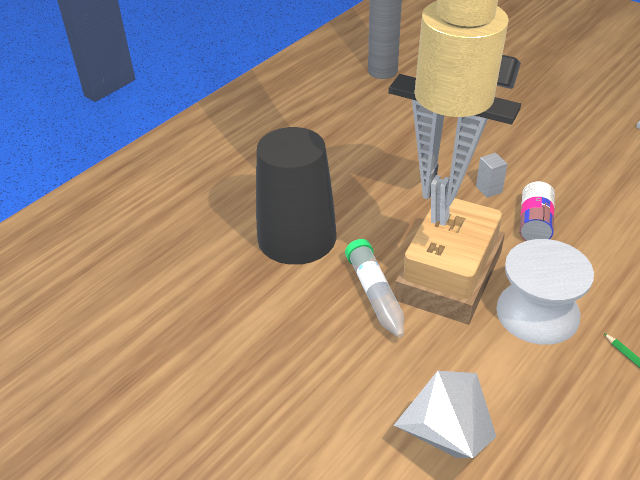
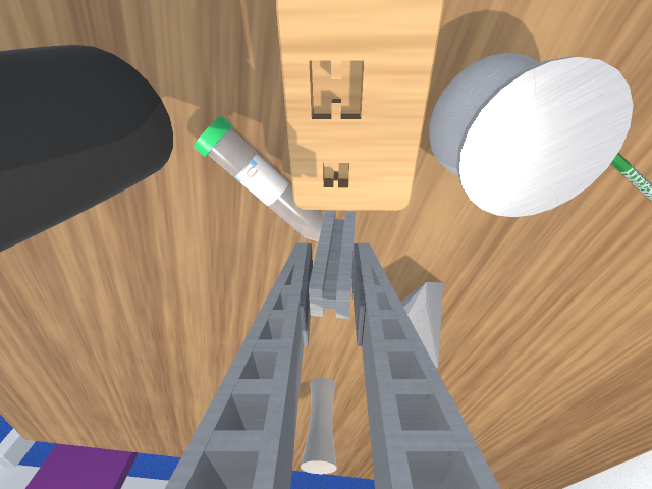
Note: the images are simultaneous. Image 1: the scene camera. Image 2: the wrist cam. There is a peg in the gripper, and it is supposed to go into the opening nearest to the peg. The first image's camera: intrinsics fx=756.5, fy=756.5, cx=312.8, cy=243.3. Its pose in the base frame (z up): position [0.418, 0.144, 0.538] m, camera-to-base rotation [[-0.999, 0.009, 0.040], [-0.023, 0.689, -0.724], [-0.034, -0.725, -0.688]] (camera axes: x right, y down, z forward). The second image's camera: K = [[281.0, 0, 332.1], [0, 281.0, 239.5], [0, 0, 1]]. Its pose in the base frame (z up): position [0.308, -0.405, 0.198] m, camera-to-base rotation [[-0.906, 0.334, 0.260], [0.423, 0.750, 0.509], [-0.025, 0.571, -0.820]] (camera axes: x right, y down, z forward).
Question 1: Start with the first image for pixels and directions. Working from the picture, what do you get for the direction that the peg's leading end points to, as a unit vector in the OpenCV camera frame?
[0.11, 0.72, 0.68]
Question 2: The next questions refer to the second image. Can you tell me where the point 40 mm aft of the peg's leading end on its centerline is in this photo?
x=330, y=294
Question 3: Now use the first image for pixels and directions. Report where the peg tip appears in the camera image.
x=440, y=219
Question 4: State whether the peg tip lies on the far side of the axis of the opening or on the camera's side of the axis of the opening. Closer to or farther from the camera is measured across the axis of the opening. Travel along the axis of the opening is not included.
Camera's side
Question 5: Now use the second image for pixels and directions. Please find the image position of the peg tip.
x=340, y=223
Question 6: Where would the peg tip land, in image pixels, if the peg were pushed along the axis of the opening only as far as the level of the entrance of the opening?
x=340, y=184
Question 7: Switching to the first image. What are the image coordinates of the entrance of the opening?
x=435, y=248
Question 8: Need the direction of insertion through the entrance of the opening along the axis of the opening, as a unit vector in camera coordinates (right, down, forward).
[0.03, 0.72, 0.69]
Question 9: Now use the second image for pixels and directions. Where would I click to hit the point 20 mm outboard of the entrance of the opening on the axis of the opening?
x=335, y=191
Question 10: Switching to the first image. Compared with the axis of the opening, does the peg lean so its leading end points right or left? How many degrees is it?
Right, 4.4 deg
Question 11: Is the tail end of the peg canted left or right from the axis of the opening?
Left
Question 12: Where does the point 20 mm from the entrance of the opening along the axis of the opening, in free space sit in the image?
x=437, y=232
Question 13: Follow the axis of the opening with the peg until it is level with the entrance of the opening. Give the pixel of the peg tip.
x=436, y=253
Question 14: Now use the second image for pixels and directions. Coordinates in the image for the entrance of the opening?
x=336, y=175
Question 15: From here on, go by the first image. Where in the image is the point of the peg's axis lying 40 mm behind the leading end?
x=440, y=184
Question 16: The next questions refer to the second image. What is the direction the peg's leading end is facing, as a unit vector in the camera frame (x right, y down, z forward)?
[0.09, -0.59, 0.80]
